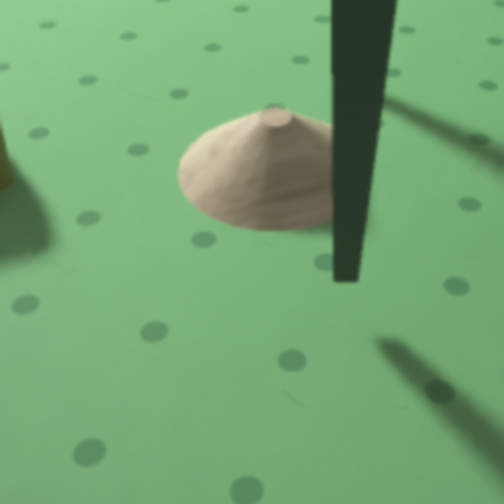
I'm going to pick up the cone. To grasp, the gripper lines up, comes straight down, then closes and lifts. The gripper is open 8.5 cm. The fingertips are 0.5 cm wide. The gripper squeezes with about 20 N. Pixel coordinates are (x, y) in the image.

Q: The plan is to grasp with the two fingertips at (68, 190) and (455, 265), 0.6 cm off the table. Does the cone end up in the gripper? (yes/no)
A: no
